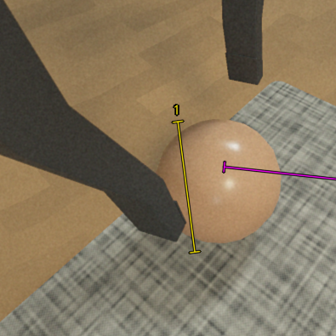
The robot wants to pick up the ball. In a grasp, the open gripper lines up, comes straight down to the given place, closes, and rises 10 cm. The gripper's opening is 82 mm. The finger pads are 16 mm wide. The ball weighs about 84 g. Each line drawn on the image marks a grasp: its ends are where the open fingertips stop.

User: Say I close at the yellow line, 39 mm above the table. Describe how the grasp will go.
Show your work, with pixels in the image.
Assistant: Open fingertips: (177, 121) and (194, 252)
Way in: clear.
The fingers overlap it by 23 mm from their tips.
Width at the pads: 58 mm
Once gripped, the pads press on it about 20° from head-on.
Weight: about 84 g
Center of mass: (219, 181), 17 mm horizontally from the middle of where it's gripped
The pads can hold that.
Answer: It's held firmly, and lifts cleanly.
